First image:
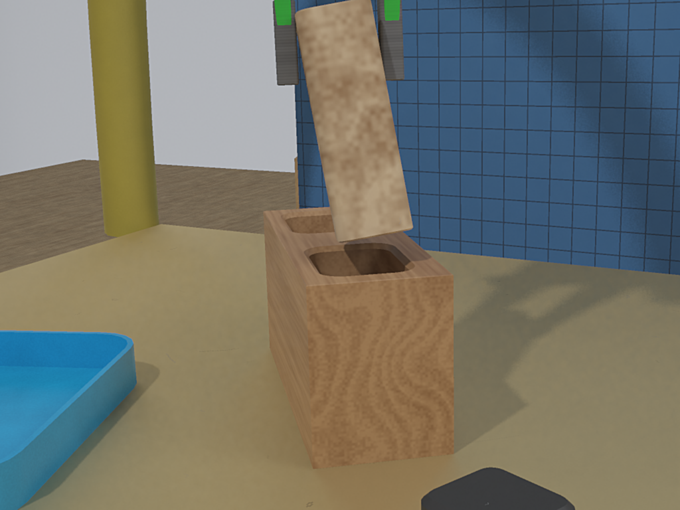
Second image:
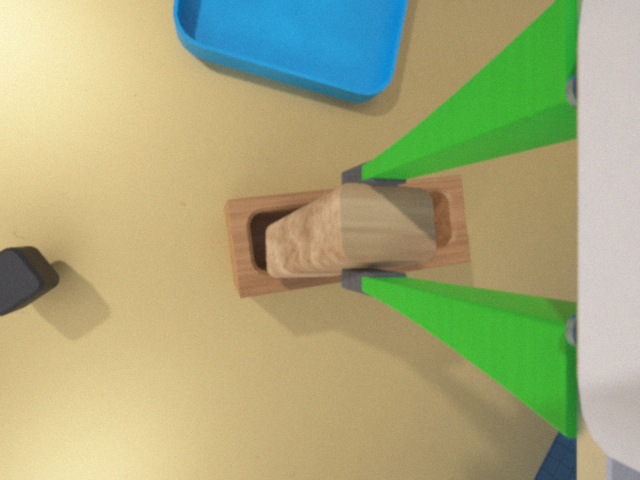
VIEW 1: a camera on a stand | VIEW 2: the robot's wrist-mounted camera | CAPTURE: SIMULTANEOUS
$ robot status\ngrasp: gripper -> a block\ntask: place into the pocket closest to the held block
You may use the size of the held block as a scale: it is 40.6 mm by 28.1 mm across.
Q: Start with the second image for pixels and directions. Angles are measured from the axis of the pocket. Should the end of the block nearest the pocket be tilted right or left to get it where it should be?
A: right

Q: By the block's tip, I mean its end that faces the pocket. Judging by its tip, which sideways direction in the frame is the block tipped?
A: Left

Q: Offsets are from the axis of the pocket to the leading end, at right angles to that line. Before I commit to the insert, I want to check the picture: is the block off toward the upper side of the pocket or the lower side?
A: It's off toward the lower side in the picture.

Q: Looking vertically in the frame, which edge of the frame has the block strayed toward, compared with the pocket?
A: The bottom edge

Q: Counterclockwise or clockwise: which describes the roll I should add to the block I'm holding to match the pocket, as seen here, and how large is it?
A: Counterclockwise, 7°.

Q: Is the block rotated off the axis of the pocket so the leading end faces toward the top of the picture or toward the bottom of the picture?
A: down
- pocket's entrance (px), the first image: (357, 258)
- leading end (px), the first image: (373, 234)
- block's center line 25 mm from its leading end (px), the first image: (361, 170)
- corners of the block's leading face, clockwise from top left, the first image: (337, 238), (403, 226), (413, 229), (340, 243)
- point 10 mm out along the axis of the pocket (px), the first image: (356, 233)
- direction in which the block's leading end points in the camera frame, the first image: [0.19, 0.98, 0.06]
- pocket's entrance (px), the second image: (293, 238)
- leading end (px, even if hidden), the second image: (302, 250)
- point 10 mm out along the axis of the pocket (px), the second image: (297, 238)
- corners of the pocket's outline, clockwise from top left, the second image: (248, 213), (329, 203), (337, 262), (256, 274)
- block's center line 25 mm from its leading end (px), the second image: (321, 244)
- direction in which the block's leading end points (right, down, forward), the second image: [-0.40, 0.14, 0.91]
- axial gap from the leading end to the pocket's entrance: 0.008 m
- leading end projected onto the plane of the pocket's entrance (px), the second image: (299, 250)
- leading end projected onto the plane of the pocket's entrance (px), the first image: (373, 255)

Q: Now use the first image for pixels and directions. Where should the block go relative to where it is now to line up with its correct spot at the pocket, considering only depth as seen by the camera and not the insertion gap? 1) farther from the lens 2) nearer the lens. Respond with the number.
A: 2
